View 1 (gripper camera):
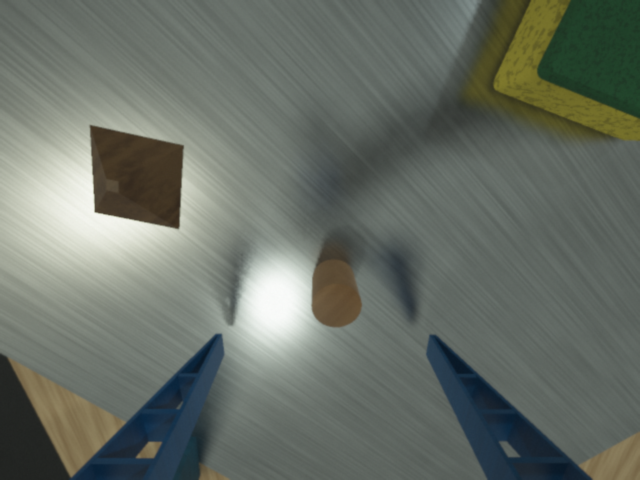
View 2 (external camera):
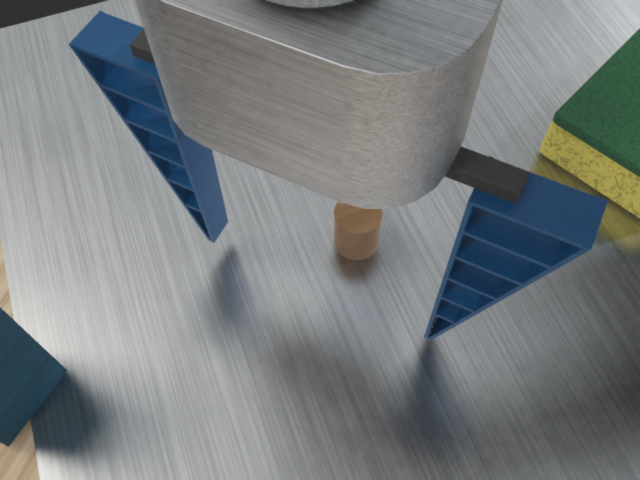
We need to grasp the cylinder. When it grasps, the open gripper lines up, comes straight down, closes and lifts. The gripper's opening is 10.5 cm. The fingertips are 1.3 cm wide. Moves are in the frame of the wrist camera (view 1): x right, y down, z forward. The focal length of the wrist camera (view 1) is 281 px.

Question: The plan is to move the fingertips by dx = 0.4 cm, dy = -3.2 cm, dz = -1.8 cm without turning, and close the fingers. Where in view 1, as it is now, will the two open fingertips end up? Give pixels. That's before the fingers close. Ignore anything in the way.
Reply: (219, 287) and (452, 288)

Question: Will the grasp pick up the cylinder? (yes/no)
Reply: yes

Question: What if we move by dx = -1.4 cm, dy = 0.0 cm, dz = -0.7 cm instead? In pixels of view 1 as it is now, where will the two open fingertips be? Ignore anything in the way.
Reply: (190, 349) and (405, 350)
